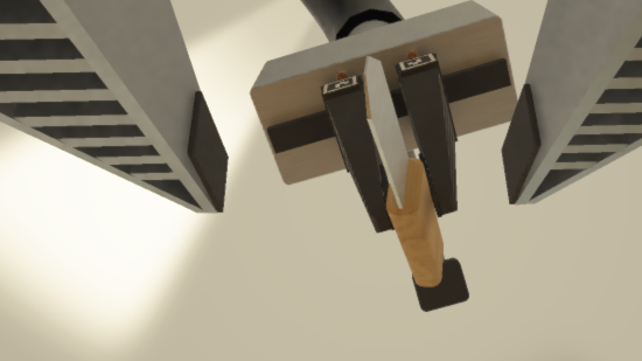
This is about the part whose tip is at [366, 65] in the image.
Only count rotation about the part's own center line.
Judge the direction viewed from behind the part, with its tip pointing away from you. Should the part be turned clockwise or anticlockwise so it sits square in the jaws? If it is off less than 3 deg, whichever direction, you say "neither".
clockwise
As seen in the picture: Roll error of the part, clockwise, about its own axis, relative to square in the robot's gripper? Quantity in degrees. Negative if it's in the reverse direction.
18
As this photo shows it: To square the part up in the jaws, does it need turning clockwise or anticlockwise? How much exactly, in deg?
18 deg anticlockwise
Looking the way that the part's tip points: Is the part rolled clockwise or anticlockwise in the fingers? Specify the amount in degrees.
18 deg anticlockwise
